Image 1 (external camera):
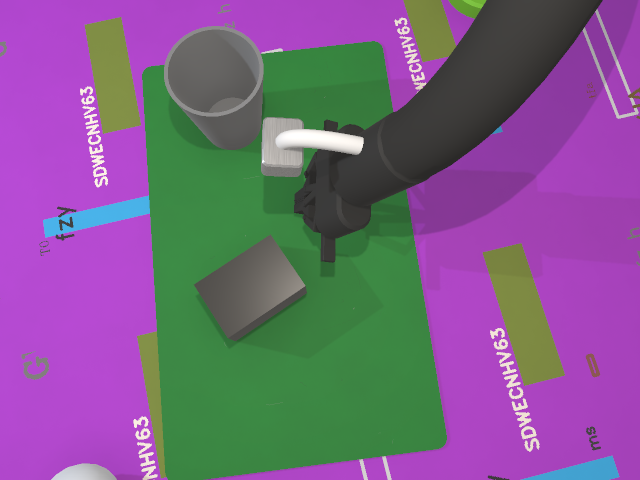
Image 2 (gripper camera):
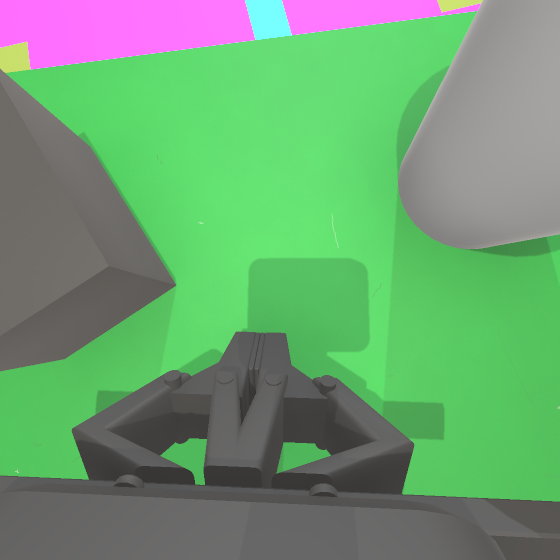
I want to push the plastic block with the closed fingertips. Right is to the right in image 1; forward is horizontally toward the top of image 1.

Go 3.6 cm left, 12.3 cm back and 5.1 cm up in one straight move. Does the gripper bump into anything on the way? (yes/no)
yes
